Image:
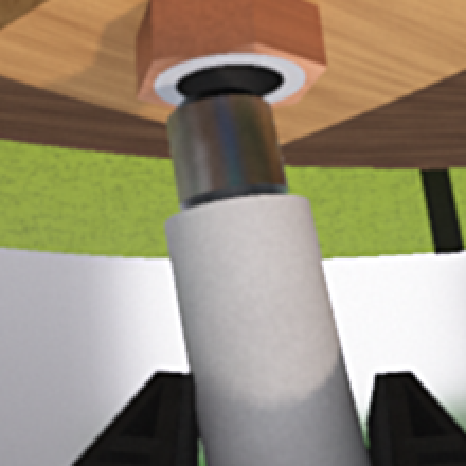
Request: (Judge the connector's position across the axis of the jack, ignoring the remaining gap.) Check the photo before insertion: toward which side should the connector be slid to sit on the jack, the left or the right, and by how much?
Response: The right, 2 mm
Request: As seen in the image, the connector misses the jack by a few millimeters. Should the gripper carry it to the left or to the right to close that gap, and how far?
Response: To the right, 2 mm
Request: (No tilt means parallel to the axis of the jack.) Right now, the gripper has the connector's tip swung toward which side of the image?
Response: Left
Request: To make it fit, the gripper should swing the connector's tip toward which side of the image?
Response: Right
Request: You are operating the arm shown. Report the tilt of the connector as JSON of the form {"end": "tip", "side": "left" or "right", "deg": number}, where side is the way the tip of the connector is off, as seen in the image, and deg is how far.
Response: {"end": "tip", "side": "left", "deg": 4.9}
